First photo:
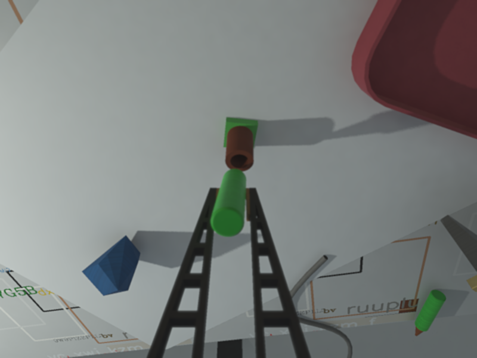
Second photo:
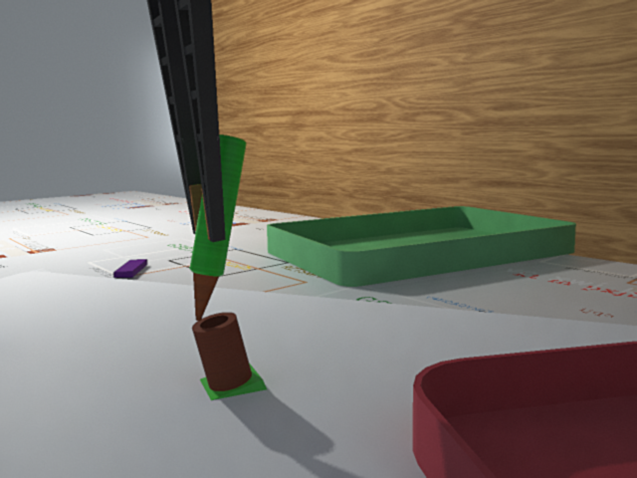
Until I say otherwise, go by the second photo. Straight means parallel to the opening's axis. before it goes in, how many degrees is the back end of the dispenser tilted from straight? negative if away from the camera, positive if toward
-8°
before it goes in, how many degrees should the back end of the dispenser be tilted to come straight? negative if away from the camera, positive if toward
+8°
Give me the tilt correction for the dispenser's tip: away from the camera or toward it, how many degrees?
Away from the camera, 8°
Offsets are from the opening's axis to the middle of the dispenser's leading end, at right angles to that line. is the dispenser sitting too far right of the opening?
no
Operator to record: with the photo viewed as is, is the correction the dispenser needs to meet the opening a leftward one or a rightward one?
Rightward
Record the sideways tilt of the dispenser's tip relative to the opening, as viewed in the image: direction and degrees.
Left, 25°
